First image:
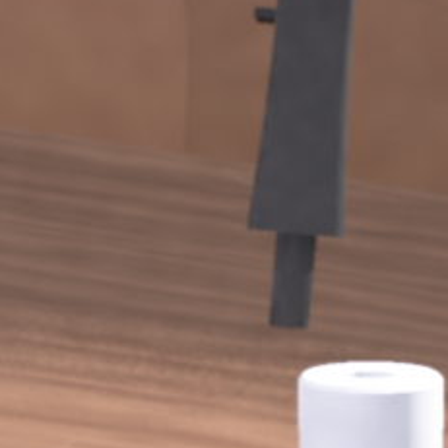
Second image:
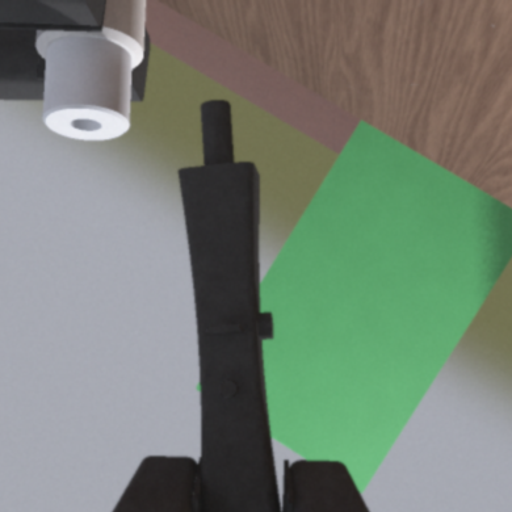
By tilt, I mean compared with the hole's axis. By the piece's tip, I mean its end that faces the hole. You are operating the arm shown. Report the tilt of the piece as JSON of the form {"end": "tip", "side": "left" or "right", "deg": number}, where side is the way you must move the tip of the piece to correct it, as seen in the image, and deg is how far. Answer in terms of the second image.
{"end": "tip", "side": "right", "deg": 5.7}
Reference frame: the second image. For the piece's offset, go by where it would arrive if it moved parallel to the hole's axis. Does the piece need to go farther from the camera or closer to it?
Farther from the camera, by 12.1 mm.
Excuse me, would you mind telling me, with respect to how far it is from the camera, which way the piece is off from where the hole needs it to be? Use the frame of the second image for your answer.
Too near the camera
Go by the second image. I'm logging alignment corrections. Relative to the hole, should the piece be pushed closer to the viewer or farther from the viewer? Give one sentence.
It should be pushed farther from the viewer.
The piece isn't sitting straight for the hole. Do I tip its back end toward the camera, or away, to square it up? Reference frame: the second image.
Toward
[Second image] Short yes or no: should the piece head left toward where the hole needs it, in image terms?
Yes
